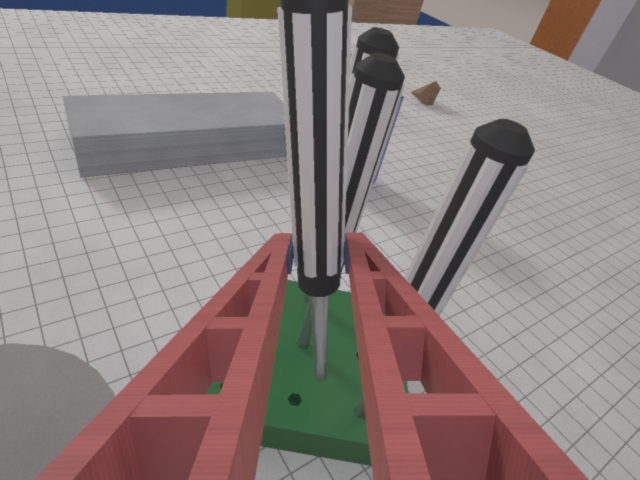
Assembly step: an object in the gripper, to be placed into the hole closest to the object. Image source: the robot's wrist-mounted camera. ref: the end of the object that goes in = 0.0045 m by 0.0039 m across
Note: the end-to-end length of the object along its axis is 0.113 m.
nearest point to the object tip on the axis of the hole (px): (300, 380)
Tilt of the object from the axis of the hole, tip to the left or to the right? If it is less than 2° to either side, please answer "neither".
right
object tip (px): (320, 376)
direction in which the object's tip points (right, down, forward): [0.01, 0.78, 0.63]
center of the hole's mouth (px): (294, 399)
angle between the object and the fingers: 71°
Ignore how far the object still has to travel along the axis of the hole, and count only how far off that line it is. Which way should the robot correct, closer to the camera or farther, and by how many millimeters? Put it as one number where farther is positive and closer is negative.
-3.8 mm
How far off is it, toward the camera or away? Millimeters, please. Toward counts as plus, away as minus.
-3.8 mm
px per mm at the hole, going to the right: 2.9
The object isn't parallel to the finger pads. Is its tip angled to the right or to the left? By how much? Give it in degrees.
0°
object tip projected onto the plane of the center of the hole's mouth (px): (313, 395)
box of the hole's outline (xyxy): [287, 393, 301, 406]
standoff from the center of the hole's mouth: 0.0123 m
